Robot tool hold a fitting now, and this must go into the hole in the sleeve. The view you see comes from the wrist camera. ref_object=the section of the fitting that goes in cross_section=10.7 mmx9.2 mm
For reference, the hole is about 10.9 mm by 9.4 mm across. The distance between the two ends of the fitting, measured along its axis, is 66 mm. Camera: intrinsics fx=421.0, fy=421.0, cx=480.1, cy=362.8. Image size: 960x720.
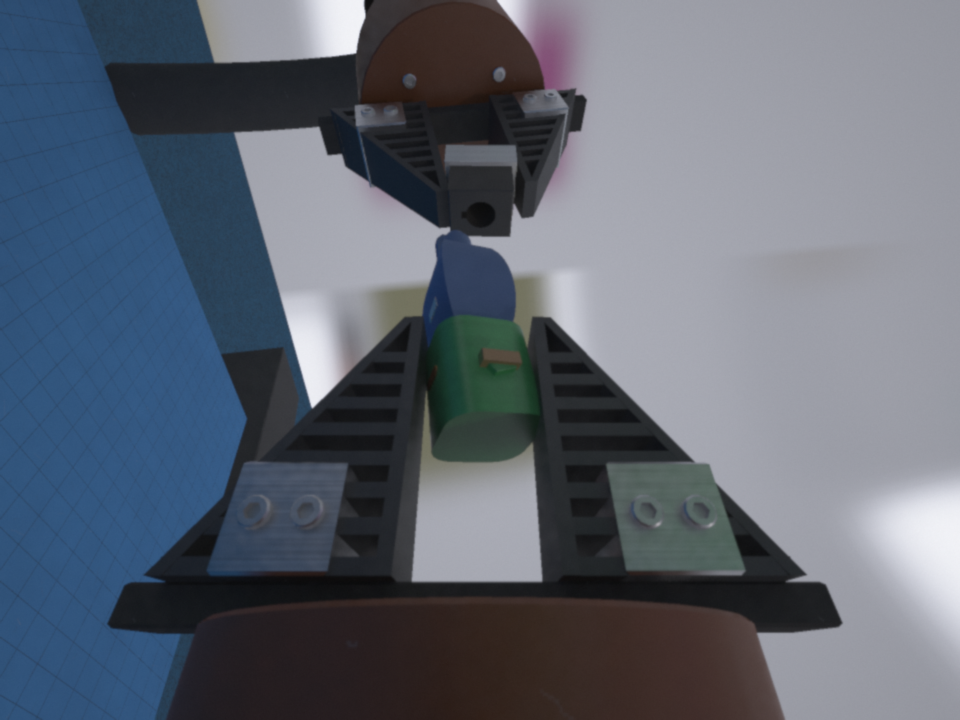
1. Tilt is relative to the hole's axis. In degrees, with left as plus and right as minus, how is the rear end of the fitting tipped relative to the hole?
-8°
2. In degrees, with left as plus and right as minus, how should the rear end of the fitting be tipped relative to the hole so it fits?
+8°
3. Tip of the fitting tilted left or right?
Left
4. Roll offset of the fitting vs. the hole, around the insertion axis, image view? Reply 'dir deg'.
cw 19
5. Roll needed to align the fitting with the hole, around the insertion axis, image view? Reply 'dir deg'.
ccw 19
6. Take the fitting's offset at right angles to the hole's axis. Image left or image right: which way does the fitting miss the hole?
Image left
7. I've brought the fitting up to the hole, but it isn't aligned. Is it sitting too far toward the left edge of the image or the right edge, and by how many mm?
The left edge, 7.8 mm
